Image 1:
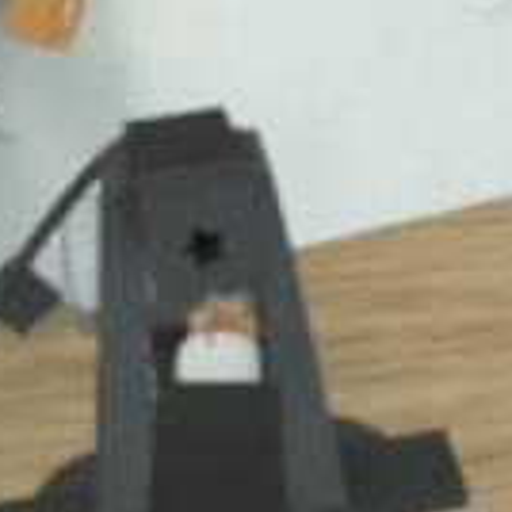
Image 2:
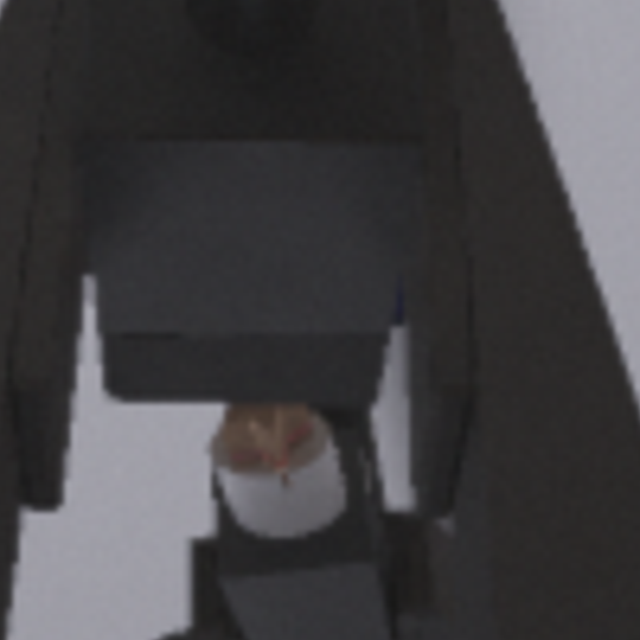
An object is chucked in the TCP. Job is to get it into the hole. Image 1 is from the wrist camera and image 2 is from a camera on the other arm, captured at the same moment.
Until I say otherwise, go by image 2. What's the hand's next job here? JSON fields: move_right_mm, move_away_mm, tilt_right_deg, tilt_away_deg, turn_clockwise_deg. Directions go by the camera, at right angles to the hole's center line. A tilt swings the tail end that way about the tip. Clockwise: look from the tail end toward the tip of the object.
{"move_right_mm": -1.0, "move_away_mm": -1.9, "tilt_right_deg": -8, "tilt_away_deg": -1, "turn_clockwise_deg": -6}
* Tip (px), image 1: [218, 313]
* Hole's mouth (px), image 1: [205, 248]
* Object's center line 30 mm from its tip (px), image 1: [217, 458]
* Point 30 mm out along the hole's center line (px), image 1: [238, 361]
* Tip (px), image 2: [254, 395]
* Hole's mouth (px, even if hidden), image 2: [245, 293]
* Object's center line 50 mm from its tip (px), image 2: [317, 589]
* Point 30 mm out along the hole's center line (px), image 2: [239, 459]
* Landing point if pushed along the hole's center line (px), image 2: [260, 269]
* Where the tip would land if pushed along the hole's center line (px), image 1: [197, 238]

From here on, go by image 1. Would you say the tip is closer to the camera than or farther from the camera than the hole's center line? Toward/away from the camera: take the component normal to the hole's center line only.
Closer

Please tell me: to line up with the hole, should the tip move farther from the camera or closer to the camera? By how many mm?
Farther, 2.0 mm
